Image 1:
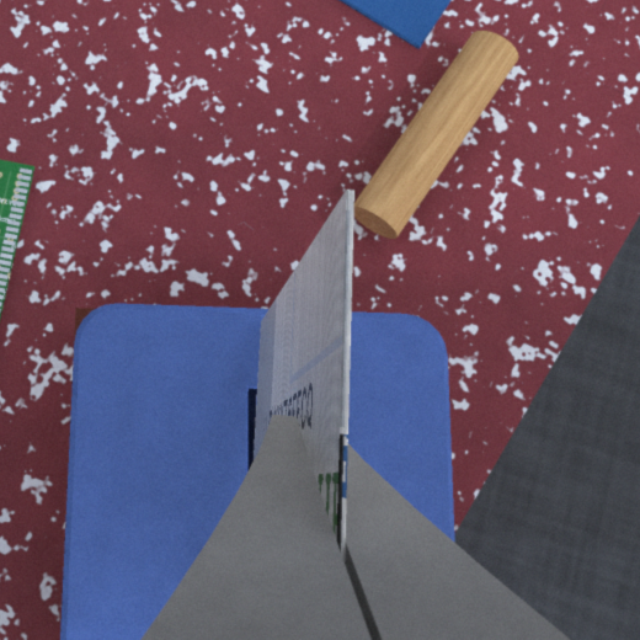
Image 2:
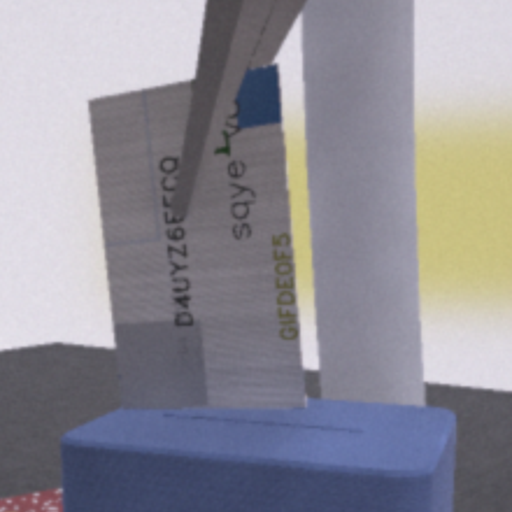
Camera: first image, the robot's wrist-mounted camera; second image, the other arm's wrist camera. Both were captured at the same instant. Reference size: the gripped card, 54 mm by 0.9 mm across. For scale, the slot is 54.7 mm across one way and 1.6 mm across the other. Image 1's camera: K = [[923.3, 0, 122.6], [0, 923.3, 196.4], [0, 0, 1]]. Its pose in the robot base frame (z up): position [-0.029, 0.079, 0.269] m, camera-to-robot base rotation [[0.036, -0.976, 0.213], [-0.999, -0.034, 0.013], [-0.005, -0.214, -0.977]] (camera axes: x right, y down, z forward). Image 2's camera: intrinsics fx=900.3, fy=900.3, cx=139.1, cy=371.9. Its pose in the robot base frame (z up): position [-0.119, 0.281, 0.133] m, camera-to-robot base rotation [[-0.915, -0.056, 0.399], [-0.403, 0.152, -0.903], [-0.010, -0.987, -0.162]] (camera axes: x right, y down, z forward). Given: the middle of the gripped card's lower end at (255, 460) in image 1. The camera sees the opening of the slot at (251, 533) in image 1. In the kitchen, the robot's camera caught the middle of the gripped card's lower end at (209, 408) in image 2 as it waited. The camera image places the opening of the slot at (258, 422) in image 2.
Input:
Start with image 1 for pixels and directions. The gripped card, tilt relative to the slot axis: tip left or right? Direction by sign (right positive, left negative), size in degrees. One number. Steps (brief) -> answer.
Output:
Tip at (255, 460)
50 mm back along its center line: (293, 449)
If it were straight, that would be at (303, 483)
The difference has a component of 8.5 px left
At about 7.11 px/mm, that's 8.5 / 7.11 = 1.2 mm
Its rear end leans asin(1.2 / 50) = 1° that way, so its tip points right
=> +1

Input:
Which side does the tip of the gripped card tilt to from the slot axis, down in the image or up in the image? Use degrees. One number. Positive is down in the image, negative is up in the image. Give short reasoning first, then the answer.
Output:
Tip at (255, 460)
50 mm back along its center line: (293, 449)
If it were straight, that would be at (303, 483)
The difference has a component of 34.4 px up in the image
At about 7.38 px/mm, that's 34.4 / 7.38 = 4.7 mm
Its rear end leans asin(4.7 / 50) = 5° that way, so its tip points down in the image
=> +5

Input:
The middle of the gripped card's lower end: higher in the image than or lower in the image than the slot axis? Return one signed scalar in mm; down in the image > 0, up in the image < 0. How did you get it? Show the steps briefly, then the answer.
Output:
Tip at (255, 460), slot at (251, 533)
Gap along the axis ≈ 2.7 mm
Pushed straight in, it lands at (253, 459)
Its miss has a component of 73.9 px up in the image
Scale that way ≈ 5.38 px/mm
Offset = 73.9 / 5.38 = 13.7 mm
=> -13.7

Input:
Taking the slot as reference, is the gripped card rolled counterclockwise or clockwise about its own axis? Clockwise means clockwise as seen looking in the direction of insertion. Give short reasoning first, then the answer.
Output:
Across its tip, its midline runs from (247, 603) to (262, 328)
Matched to the slot, that would run from (256, 604) to (254, 328)
So it's rolled about 4° clockwise
=> Clockwise

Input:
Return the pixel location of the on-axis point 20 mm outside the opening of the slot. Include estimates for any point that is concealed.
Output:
(266, 549)

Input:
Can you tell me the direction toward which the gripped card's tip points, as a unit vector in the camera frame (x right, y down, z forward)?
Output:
[0.03, 0.30, 0.95]

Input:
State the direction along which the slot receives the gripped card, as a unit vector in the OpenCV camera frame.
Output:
[0.01, 0.21, 0.98]

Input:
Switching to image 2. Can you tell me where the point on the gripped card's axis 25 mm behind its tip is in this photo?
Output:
(200, 317)

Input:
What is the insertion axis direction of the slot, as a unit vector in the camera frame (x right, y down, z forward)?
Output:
[0.01, 0.99, 0.16]

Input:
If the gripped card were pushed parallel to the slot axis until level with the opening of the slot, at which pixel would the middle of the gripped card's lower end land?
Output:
(209, 418)

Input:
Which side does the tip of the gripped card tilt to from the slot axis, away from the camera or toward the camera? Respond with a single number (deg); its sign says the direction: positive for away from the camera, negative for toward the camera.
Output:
0

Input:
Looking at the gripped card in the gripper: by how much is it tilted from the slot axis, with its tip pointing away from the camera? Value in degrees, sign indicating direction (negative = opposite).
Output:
0
